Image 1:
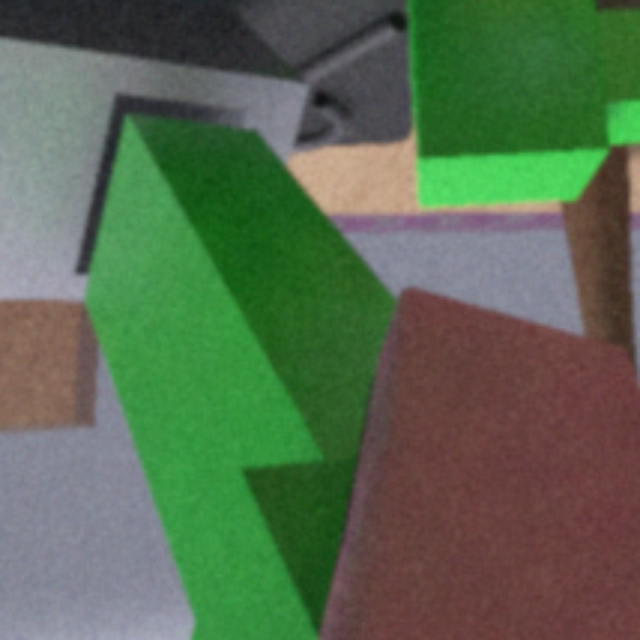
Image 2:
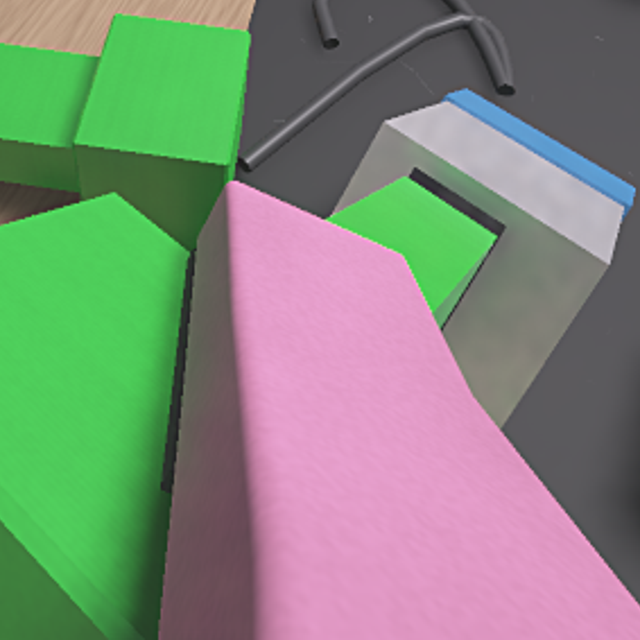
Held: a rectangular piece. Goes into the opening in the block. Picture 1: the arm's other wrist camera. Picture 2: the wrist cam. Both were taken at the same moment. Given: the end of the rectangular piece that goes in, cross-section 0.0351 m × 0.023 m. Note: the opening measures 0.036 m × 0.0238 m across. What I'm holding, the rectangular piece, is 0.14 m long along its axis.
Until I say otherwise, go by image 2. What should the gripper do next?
It's lined up and straight, so slide it straight in.
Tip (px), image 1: (171, 212)
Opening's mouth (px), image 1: (160, 191)
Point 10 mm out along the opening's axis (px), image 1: (173, 215)
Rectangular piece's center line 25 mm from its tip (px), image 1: (210, 283)
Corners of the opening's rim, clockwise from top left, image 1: (115, 92), (245, 109), (200, 278), (73, 275)
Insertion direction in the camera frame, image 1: [-0.49, -0.36, 0.79]
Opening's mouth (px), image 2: (421, 259)
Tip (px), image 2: (411, 270)
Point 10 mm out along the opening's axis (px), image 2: (409, 270)
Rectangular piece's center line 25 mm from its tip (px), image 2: (375, 303)
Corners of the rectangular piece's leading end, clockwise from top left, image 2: (405, 176), (497, 236), (417, 366), (332, 301)
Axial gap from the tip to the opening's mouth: 9.1 mm
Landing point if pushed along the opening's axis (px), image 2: (422, 260)
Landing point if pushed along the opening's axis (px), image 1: (159, 190)

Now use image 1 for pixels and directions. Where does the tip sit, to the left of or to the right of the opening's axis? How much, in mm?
Left, 0.2 mm

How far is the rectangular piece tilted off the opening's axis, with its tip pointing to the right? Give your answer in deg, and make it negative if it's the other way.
0

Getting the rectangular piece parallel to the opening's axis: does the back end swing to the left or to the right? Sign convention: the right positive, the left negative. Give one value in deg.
0
